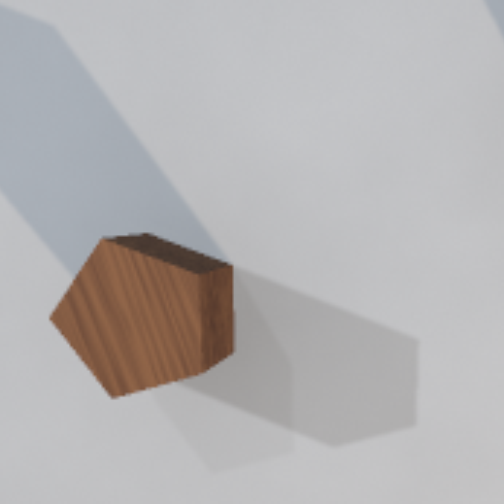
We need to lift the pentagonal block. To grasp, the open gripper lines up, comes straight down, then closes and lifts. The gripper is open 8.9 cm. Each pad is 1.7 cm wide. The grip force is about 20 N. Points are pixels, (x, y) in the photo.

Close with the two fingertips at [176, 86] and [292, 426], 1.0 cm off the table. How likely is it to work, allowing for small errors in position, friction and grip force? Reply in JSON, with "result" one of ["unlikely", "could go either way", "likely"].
{"result": "could go either way"}
